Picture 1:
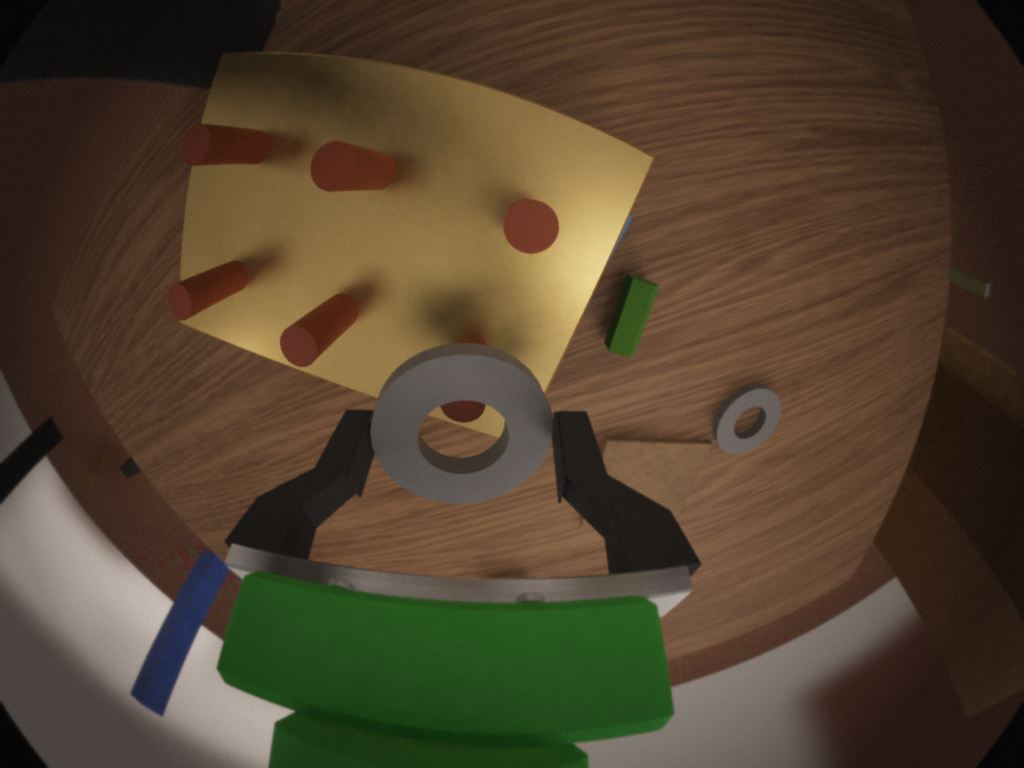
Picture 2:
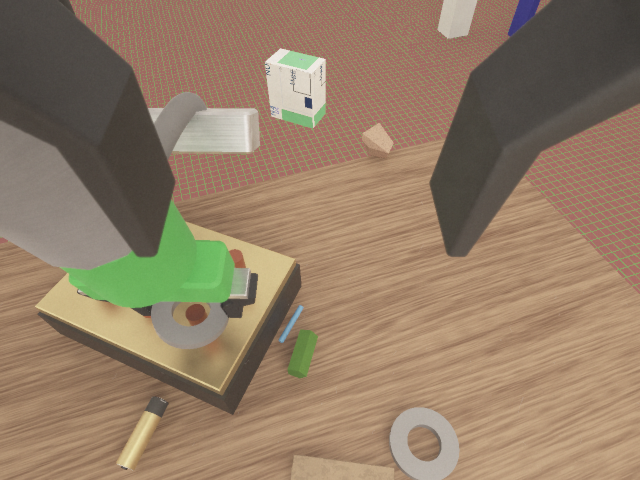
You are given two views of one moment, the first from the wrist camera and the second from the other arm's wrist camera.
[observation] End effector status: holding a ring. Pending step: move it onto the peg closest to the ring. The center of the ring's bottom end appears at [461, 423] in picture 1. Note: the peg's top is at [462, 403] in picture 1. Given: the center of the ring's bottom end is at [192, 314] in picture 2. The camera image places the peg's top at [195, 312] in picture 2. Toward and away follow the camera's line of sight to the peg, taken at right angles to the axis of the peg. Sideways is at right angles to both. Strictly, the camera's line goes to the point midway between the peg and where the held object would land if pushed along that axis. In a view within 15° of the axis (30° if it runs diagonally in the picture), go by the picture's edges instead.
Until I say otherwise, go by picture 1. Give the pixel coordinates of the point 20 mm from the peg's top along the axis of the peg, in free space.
[453, 445]
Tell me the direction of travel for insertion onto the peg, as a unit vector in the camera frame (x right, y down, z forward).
[0.00, -0.48, 0.88]
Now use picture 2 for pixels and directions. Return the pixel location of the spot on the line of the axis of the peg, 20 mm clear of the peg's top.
[187, 297]
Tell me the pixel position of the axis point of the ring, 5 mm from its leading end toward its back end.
[191, 311]
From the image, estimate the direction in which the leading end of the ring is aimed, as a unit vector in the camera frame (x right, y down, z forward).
[-0.16, 0.60, 0.79]
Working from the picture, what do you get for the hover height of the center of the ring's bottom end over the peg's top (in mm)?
4 mm
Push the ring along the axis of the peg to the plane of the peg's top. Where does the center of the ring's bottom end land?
[193, 317]
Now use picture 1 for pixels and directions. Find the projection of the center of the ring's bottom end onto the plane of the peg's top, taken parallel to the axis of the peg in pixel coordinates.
[463, 415]
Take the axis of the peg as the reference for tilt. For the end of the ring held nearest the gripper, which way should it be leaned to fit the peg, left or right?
left
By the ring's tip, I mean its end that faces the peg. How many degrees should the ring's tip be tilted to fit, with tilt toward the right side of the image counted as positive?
10°
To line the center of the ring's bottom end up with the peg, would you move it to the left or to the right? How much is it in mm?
left, 1 mm
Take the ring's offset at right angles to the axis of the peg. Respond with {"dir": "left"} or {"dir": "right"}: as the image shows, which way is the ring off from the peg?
{"dir": "right"}
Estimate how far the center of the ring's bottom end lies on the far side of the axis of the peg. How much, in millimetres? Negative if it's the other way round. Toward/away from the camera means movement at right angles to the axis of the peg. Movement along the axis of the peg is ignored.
4
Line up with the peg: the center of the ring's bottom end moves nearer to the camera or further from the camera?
nearer
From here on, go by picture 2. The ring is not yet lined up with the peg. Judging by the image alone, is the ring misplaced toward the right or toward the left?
Toward the left
